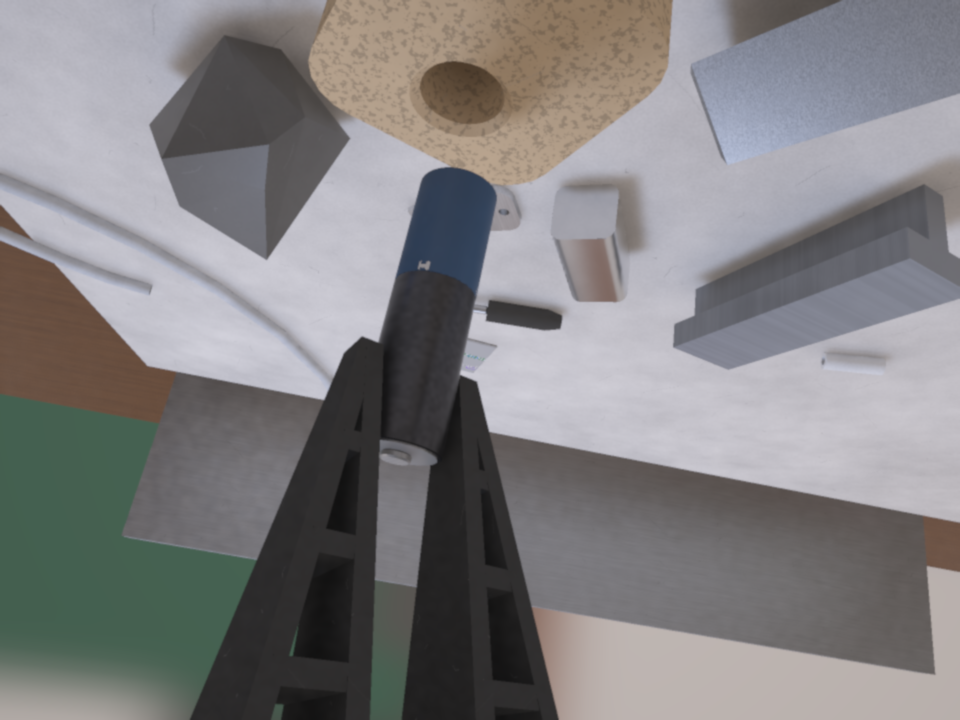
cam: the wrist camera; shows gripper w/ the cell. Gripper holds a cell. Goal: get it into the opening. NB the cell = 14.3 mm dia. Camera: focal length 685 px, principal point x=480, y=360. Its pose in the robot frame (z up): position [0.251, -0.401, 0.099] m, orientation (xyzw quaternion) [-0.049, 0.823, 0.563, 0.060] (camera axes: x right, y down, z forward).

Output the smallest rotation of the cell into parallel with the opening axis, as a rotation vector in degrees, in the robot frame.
[-1, -2, 0]
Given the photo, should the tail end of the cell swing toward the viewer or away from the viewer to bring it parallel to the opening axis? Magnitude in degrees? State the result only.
1.1° away
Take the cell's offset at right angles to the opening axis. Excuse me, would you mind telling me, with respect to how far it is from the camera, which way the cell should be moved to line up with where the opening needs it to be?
Nearer the camera
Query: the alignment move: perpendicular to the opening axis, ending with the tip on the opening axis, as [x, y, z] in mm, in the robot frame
[2.4, -4.0, 0.0]
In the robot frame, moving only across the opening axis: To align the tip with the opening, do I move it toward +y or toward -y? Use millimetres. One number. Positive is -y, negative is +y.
4
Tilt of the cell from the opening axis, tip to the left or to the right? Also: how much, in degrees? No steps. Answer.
1.9° right
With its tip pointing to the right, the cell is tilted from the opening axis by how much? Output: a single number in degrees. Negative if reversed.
1.9
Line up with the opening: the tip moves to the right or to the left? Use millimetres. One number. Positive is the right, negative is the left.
-3
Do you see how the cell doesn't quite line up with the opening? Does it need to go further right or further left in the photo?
It needs to go further left.
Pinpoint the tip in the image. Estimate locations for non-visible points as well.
x=459, y=191
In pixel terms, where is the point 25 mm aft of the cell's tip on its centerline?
x=430, y=311
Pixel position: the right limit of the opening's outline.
x=502, y=111
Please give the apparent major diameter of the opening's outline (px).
87
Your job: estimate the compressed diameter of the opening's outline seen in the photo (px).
60
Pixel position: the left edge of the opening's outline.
x=418, y=91
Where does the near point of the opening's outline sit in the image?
x=466, y=70
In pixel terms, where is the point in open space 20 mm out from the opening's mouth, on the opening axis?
x=442, y=190
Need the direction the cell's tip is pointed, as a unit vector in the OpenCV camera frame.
[0.18, -0.91, 0.38]
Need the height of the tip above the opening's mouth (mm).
17
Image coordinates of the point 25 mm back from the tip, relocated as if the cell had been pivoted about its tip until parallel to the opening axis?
x=434, y=313
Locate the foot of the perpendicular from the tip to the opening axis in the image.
x=445, y=176
